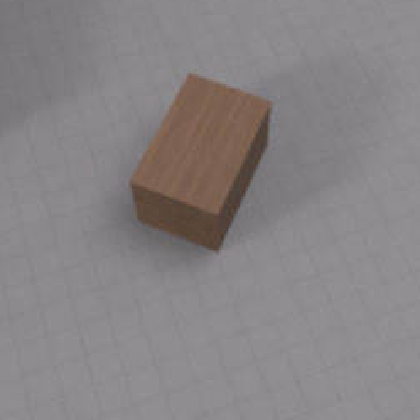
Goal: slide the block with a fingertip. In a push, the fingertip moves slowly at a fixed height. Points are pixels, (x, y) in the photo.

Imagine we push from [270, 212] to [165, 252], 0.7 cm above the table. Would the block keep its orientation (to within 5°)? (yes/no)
no
